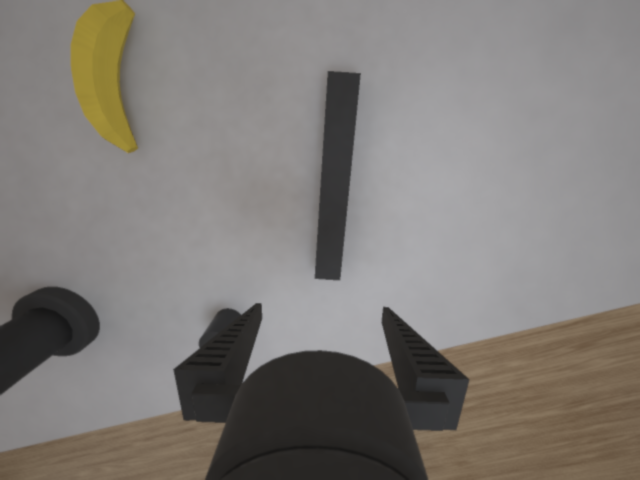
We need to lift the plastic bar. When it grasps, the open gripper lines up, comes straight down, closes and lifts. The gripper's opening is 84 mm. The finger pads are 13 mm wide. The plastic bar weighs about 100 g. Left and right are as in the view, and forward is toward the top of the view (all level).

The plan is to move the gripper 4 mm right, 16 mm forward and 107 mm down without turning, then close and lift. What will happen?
It's held firmly, and lifts cleanly.
